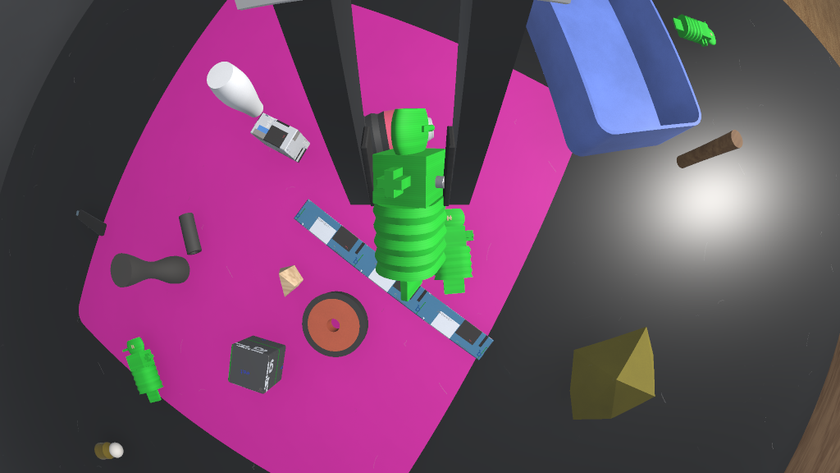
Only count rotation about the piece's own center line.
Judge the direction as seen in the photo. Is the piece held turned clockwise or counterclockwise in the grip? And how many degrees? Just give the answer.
20 degrees clockwise

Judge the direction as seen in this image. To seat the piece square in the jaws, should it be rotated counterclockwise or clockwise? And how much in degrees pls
20 degrees counterclockwise
